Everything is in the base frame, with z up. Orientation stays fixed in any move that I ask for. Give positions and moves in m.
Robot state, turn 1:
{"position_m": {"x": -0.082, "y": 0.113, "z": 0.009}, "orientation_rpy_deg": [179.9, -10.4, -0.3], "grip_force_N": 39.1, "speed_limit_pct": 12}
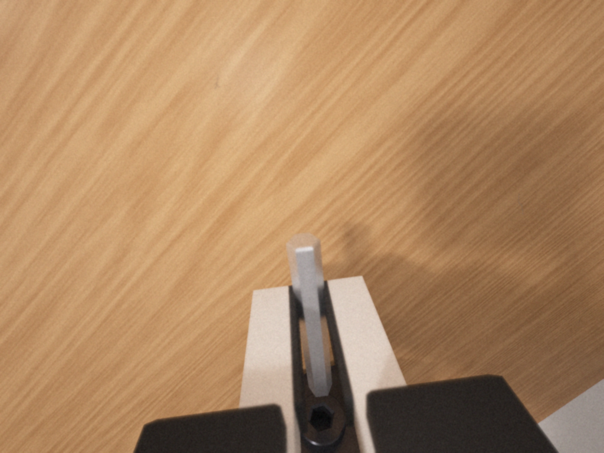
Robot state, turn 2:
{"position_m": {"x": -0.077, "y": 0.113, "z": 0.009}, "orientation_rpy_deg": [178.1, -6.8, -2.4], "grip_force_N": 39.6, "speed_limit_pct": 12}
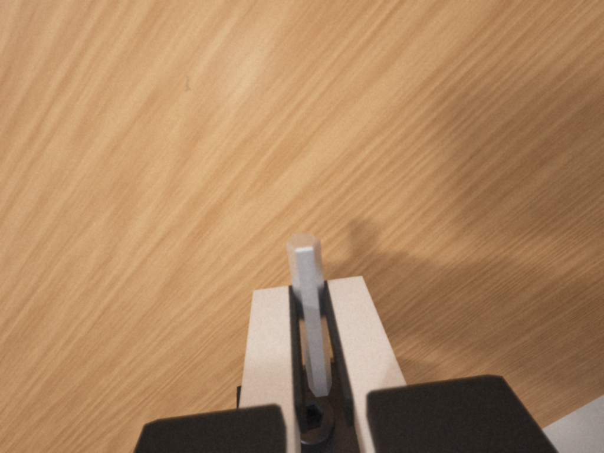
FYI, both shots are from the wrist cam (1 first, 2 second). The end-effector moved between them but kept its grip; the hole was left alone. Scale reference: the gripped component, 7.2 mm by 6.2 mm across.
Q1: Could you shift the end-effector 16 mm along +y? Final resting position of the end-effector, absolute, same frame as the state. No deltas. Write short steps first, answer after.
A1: Now at {"x": -0.077, "y": 0.113, "z": 0.009}
Move by {"x": 0.000, "y": 0.016, "z": 0.000}
x: -0.077 + 0.000 = -0.077
y: 0.113 + 0.016 = 0.129
z: 0.009 + 0.000 = 0.009
So: {"x": -0.077, "y": 0.129, "z": 0.009}

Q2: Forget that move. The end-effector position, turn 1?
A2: {"x": -0.082, "y": 0.113, "z": 0.009}

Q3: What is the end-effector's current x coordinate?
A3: -0.077 m
